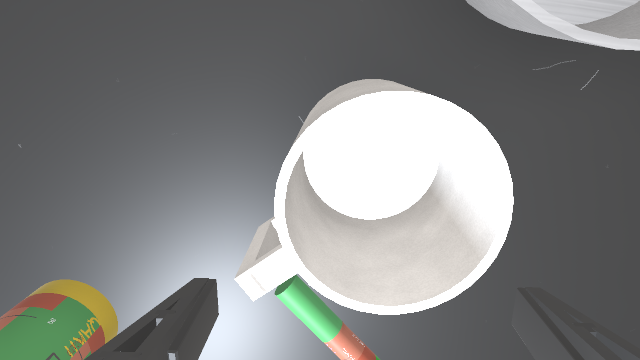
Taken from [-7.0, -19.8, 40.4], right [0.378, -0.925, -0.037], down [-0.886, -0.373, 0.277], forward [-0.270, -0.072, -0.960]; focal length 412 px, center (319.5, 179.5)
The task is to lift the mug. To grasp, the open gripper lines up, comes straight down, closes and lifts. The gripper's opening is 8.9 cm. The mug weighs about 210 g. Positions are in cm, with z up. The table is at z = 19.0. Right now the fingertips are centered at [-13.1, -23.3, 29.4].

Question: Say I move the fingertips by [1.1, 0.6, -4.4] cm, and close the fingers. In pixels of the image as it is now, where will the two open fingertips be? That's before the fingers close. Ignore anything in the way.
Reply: [243, 209] and [468, 214]

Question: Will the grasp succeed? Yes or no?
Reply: No

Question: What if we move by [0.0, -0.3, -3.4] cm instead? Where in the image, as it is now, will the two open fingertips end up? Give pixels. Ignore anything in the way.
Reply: [249, 250] and [482, 256]

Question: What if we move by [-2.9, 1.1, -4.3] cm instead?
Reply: [199, 285] and [411, 292]
